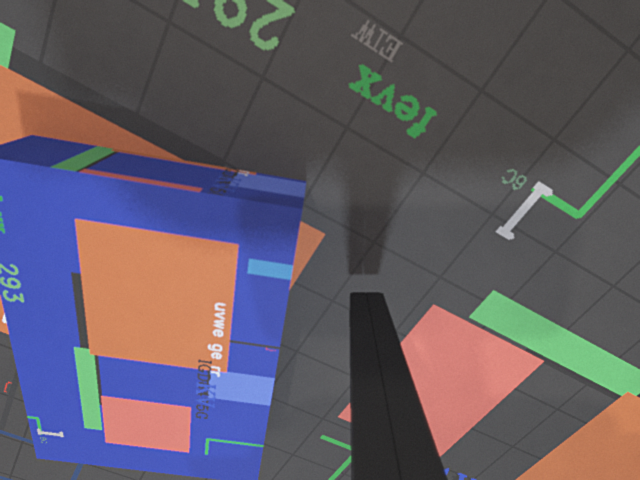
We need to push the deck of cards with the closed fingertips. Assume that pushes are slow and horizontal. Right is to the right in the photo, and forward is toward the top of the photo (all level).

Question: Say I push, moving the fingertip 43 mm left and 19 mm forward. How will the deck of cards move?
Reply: It slides, and turns counterclockwise by about 30° (seen from above).

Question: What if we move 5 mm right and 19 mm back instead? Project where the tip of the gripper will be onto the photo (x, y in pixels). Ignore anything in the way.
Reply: (381, 360)

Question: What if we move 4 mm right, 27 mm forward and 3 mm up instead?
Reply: (392, 202)

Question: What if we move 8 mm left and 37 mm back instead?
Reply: (331, 407)

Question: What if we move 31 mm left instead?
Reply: (236, 299)

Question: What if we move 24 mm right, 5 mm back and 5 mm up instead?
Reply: (469, 330)

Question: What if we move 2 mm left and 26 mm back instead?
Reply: (353, 379)
